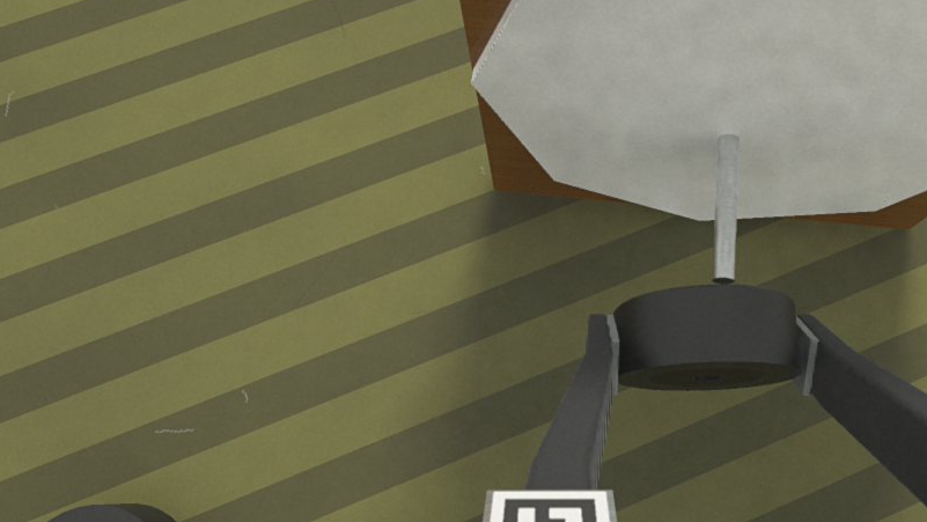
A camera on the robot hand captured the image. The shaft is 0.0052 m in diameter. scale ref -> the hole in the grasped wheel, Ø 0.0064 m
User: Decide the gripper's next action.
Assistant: Swing the grasped wheel's rear end 6° to the left, pivoting on its leading end. Shift the grasped wheel 5 mm to the right and 1 mm nearer to the camera. Then guide it straight on.
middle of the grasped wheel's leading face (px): (701, 308)
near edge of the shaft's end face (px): (723, 277)
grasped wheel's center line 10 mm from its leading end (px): (704, 350)
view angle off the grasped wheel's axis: 76°
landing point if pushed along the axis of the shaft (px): (702, 281)
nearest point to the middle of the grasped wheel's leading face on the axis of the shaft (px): (722, 308)
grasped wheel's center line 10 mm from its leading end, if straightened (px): (699, 350)
